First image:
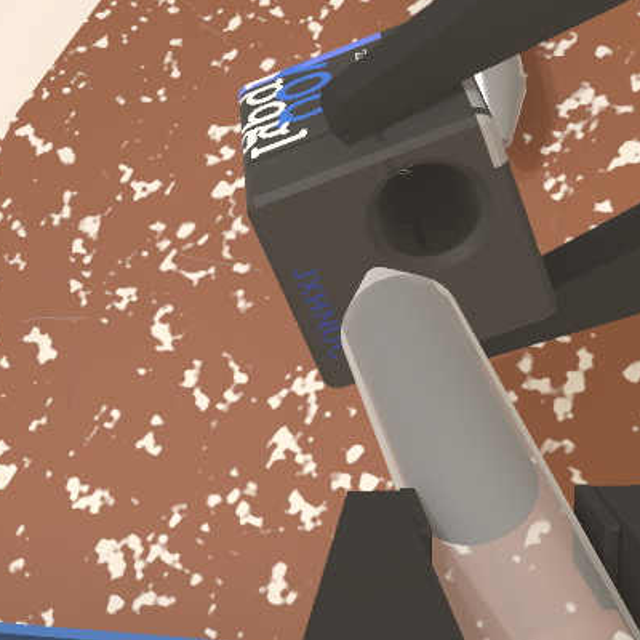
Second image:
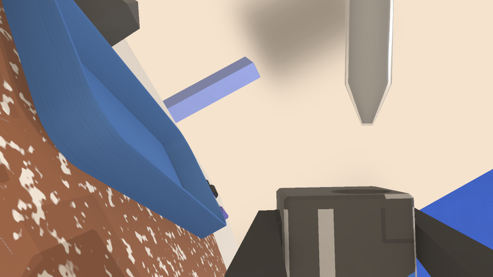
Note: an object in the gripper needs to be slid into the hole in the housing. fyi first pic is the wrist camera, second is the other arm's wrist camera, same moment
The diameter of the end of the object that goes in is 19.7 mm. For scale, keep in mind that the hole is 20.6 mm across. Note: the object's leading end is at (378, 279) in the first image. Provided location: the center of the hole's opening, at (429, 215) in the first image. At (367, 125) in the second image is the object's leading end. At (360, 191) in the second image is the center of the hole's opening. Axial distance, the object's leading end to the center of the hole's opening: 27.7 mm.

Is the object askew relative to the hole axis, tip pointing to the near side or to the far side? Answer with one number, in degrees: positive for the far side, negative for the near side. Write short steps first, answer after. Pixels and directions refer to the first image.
Tip at (378, 279)
50 mm back along its center line: (451, 437)
If it were straight, that would be at (418, 457)
The difference has a component of 9.6 px to the near side
At about 5.6 px/mm, that's 9.6 / 5.6 = 1.7 mm
Its back end leans asin(1.7 / 50) = 2° that way, so its tip points to the far side
So: 2

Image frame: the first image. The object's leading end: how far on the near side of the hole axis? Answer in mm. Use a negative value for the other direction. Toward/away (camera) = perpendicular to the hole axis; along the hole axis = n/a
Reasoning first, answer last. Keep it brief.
The first image: tip at (378, 279), hole at (429, 215)
The second image: tip at (367, 125), hole at (360, 191)
Let g be the gap along the axis, d the offset away from the first image's camera, and s the offset to the right in the first image
s ≈ -12.0 mm
In the first image it looks 8.0 mm out along the axis: 0.49 g + 0.87 d + 0.04 s = 8.0
In the second image it looks 28.5 mm out along the axis: 1.0 g - 0.01 d - 0.07 s = 28.5
Solving: g = 27.6 mm, d = -5.8 mm
So: 5.8

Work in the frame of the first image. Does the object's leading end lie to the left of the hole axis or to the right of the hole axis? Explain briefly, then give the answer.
Tip at (378, 279), hole at (429, 215)
Gap along the axis ≈ 27.7 mm
Pushed straight in, it lands at (361, 206)
Its miss has a component of 63.5 px left
Scale that way ≈ 5.29 px/mm
Offset = 63.5 / 5.29 = 12.0 mm
So: Left
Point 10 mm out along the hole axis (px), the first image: (437, 240)
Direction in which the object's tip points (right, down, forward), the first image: [-0.09, -0.44, 0.89]
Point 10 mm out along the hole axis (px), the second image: (359, 166)
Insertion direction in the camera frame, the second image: [0.02, 1.00, -0.05]
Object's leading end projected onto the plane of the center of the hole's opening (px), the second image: (369, 189)

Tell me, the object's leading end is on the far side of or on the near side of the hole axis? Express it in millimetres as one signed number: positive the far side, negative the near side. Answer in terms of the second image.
12.8

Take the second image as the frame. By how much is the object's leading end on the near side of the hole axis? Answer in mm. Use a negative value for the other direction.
-12.8

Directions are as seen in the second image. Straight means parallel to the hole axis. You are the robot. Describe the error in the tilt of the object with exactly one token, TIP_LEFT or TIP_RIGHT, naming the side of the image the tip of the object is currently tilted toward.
TIP_LEFT
